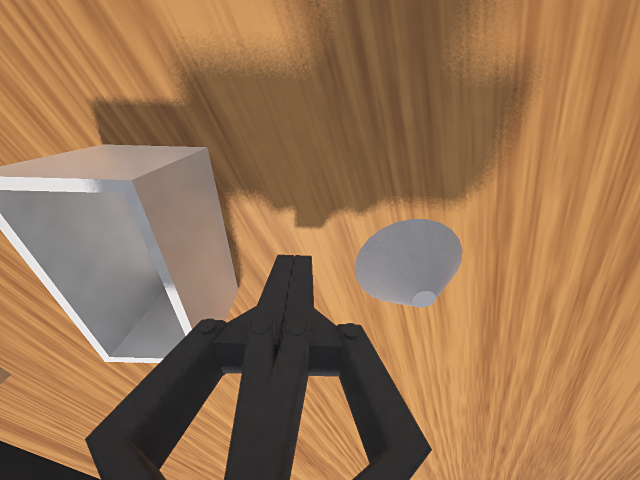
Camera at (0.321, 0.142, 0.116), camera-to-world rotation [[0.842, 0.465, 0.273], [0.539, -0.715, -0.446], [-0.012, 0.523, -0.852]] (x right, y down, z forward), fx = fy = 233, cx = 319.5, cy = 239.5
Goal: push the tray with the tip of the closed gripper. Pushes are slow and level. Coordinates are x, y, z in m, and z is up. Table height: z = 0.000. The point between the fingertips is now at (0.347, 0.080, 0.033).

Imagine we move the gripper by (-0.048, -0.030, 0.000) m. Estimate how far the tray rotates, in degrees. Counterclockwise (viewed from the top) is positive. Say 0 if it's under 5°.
0

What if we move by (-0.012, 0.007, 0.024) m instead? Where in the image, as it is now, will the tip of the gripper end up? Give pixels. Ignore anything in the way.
(267, 283)

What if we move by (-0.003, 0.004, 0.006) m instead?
(292, 268)

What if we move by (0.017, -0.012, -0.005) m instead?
(313, 293)

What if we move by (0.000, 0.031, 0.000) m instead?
(333, 217)

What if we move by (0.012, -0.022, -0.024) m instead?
(298, 276)

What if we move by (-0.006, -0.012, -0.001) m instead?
(272, 278)
